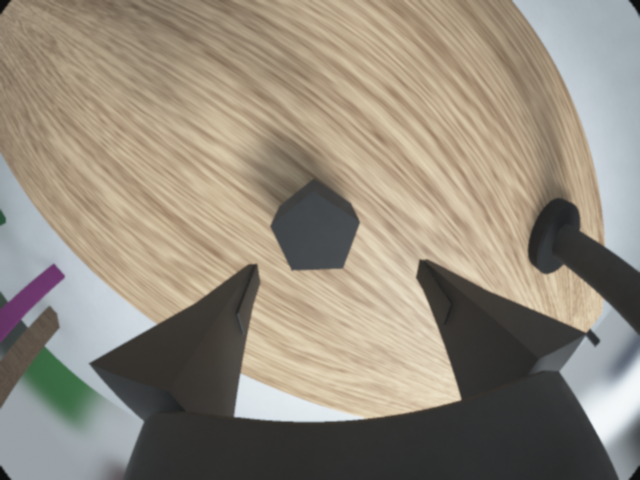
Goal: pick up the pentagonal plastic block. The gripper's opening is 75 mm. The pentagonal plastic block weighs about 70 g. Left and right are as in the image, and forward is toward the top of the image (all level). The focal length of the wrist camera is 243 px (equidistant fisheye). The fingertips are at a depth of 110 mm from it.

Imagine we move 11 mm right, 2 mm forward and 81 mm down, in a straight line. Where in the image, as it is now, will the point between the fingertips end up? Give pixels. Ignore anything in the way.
(345, 211)

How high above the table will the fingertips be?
0 mm

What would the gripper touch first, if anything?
The pentagonal plastic block

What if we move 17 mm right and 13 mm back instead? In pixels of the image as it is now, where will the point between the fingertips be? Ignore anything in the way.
(373, 293)

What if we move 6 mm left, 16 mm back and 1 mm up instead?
(326, 300)

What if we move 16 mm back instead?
(339, 299)

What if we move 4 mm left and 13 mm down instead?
(330, 258)
